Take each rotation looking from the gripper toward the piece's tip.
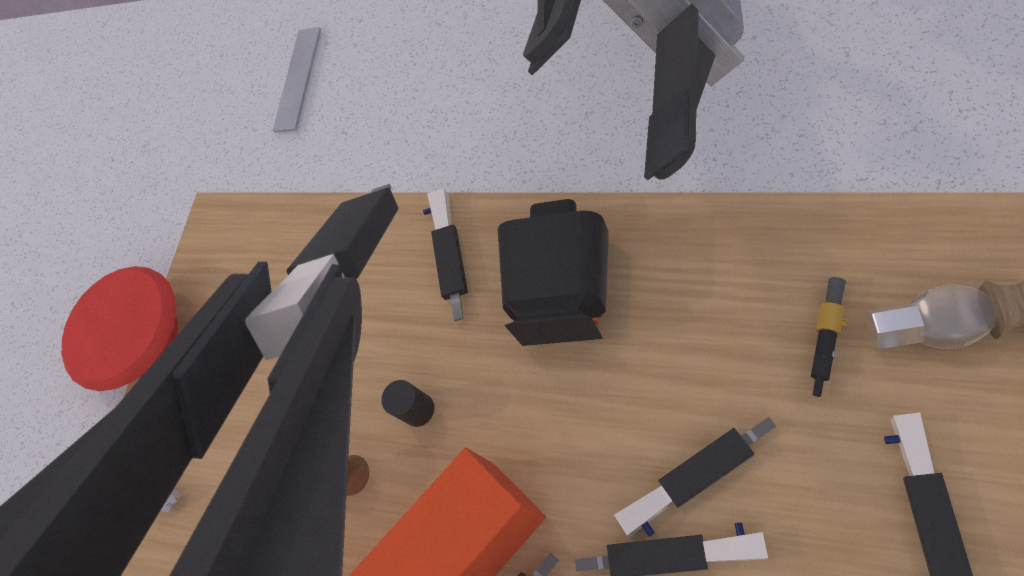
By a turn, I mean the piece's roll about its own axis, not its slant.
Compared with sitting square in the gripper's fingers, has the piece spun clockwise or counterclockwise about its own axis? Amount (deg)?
counterclockwise, 21°
